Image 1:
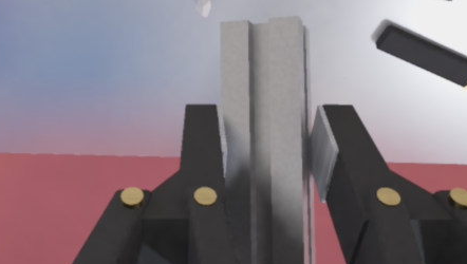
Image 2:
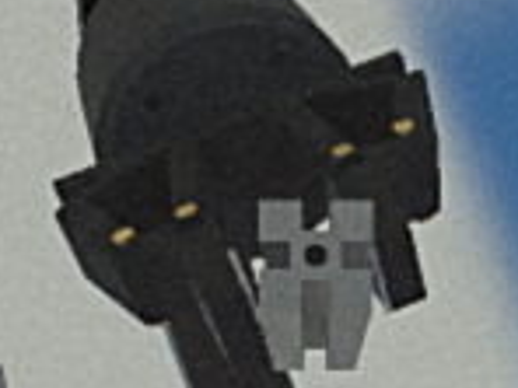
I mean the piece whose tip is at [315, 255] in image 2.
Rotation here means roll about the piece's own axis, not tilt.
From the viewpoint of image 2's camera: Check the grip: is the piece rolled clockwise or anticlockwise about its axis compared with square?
Clockwise

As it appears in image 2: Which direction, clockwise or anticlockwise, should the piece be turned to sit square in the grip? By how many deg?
Anticlockwise, 22 deg

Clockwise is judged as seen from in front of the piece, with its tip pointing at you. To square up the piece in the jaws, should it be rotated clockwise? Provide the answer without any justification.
No
